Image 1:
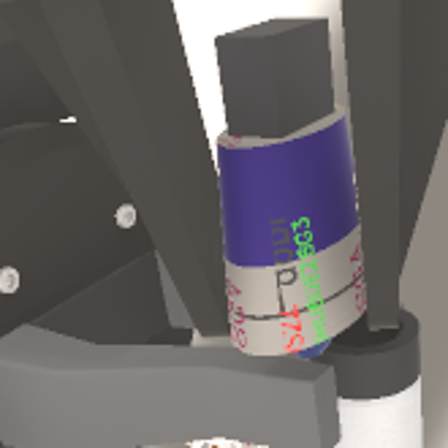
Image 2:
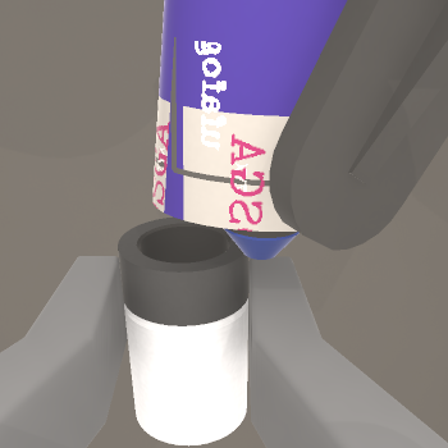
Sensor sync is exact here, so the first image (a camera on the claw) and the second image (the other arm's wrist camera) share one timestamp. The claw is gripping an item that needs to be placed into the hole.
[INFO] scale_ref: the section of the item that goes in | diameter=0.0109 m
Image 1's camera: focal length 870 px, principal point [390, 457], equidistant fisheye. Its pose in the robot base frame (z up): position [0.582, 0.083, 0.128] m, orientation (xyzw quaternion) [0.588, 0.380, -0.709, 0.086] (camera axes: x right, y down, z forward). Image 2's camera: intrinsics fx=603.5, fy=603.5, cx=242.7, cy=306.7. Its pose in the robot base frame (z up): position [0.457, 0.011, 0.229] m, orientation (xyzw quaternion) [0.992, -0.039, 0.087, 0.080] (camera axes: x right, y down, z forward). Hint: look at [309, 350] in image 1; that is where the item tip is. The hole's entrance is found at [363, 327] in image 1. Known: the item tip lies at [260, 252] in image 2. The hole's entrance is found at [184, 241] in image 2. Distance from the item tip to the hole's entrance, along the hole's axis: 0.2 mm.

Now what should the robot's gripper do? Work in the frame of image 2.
Shift the item 10.4 mm left and 4.0 mm to the far side. Then slide it straight in.
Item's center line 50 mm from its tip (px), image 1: [272, 26]
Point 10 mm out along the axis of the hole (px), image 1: [360, 271]
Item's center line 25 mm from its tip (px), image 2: [272, 54]
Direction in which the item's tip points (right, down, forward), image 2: [-0.04, 0.85, 0.52]
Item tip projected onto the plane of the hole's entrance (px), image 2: [260, 253]
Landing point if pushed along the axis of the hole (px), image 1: [309, 352]
